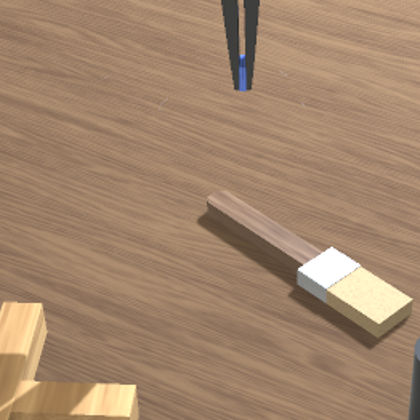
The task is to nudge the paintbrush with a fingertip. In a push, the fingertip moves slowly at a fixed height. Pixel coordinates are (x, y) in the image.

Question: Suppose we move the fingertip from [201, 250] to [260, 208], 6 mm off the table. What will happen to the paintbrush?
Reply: It slides, and turns clockwise by about 20° (seen from above).
